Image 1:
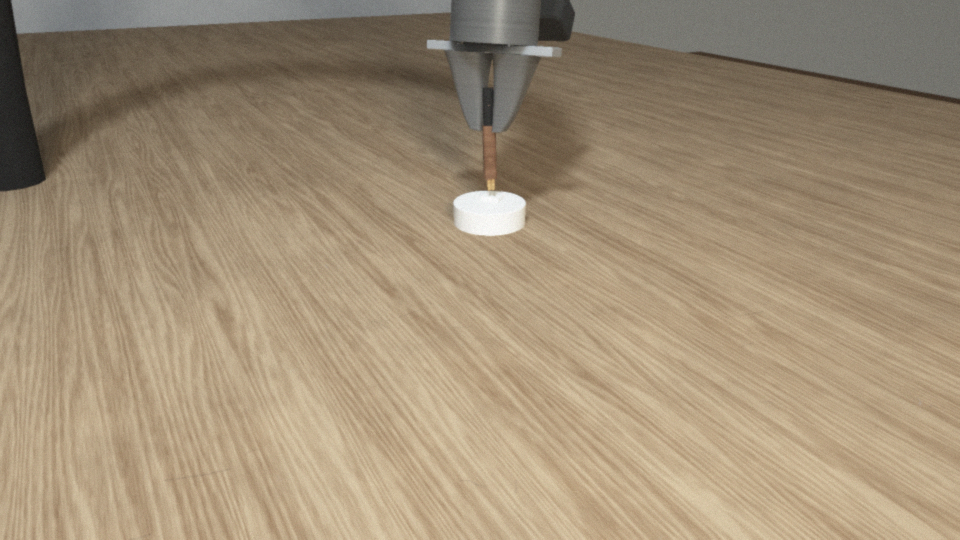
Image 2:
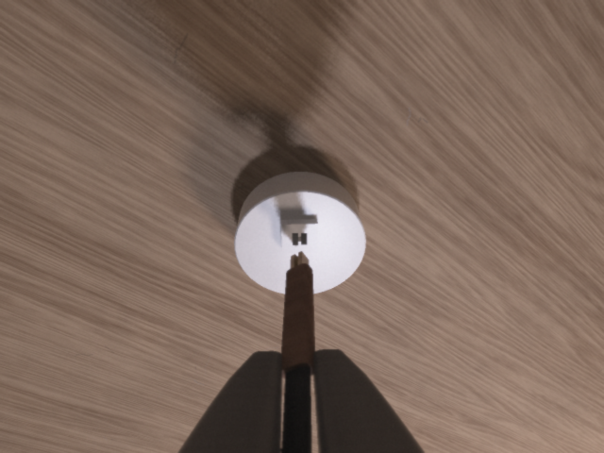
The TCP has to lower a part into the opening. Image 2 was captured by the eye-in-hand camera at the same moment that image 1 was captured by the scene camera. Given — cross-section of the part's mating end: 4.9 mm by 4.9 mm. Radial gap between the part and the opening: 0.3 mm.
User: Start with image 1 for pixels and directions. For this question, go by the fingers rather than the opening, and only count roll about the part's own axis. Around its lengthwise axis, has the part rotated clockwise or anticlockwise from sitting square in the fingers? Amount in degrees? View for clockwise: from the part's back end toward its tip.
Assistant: anticlockwise, 31°

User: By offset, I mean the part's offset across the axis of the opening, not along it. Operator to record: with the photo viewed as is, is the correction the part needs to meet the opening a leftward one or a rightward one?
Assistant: Rightward

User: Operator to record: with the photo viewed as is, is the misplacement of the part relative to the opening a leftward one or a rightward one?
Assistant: Leftward

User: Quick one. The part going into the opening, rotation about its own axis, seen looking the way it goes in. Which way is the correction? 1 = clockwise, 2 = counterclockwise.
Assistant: 1

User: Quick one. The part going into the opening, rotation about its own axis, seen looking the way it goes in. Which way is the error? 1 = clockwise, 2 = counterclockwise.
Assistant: 2

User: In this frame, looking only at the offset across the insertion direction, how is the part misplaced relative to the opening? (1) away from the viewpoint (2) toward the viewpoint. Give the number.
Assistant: 2

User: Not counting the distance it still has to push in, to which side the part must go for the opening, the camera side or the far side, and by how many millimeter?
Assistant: To the far side, 3.8 mm.

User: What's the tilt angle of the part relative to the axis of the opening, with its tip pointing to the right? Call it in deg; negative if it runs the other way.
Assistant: +2

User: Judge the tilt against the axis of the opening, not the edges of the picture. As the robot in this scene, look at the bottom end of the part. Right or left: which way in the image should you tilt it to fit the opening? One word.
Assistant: left
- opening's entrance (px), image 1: [493, 194]
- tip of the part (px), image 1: [490, 189]
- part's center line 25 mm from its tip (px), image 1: [489, 155]
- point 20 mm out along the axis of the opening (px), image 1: [493, 168]
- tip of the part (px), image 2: [299, 256]
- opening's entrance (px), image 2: [299, 239]
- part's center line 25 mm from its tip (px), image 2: [298, 308]
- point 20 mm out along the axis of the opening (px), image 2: [301, 275]
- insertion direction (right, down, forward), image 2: [-0.03, -0.56, 0.83]
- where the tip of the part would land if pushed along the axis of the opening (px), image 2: [299, 247]
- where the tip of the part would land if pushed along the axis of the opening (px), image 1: [490, 196]

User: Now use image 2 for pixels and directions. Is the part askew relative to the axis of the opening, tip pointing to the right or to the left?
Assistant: right

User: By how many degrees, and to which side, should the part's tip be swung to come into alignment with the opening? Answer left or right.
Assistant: 2 degrees, left
